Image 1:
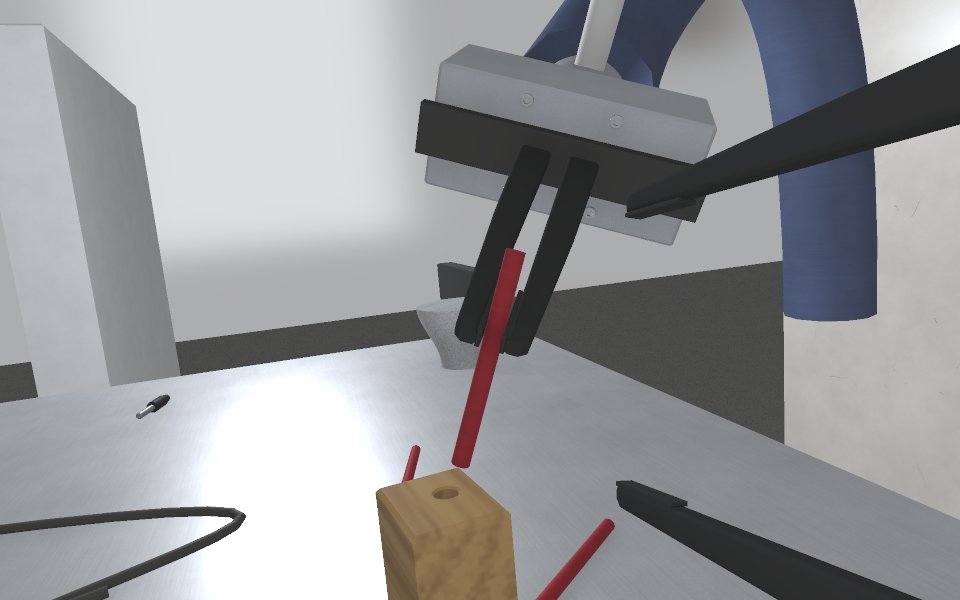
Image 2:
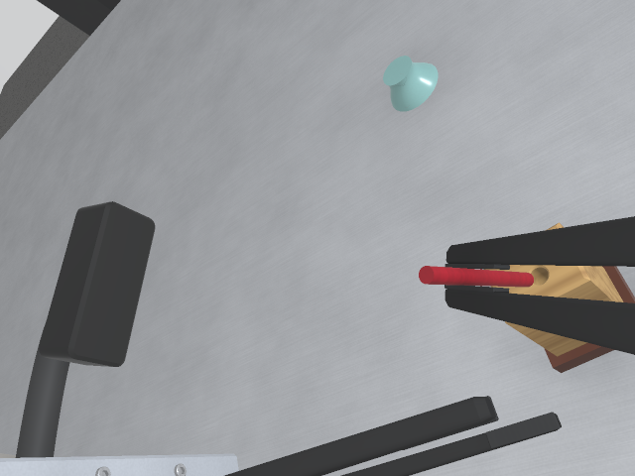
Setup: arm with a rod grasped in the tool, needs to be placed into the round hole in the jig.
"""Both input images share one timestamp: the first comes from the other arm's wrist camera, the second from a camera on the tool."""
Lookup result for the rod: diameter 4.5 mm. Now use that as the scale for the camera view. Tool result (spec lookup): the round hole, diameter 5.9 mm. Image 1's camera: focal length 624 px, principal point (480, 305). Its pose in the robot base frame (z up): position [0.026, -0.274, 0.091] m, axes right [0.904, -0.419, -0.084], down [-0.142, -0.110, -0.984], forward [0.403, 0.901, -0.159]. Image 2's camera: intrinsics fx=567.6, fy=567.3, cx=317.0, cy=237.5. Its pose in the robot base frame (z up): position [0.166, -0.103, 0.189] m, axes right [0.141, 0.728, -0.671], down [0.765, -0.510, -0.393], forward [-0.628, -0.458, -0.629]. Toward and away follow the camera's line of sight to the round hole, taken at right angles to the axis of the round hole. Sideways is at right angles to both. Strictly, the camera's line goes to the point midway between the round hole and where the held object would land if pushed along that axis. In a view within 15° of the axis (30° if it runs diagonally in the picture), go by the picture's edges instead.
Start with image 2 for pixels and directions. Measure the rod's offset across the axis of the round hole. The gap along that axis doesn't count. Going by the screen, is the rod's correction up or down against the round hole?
The correction is up on the screen.
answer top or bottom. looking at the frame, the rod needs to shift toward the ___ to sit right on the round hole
top
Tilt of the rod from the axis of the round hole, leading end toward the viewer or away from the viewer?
Away
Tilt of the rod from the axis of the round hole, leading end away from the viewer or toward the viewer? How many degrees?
Away, 11°
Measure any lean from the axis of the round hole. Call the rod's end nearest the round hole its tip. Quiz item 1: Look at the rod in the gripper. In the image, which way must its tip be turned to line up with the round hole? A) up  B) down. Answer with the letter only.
B
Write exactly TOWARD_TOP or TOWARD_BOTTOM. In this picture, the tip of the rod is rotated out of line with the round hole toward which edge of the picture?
TOWARD_TOP
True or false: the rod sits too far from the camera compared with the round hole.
False
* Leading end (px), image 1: (460, 463)
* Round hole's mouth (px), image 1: (446, 492)
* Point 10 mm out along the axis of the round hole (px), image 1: (442, 452)
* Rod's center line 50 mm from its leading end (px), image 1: (513, 259)
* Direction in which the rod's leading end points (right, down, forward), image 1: [-0.24, 0.95, 0.20]
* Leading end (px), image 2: (526, 279)
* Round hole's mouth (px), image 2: (538, 275)
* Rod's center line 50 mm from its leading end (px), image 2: (430, 275)
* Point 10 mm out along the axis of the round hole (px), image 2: (524, 263)
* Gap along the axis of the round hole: 7.1 mm
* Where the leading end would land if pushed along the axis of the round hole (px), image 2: (536, 287)
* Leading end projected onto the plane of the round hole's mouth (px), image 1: (463, 491)
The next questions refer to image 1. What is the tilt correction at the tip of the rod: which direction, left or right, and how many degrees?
Right, 18°
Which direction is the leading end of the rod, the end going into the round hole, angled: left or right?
left
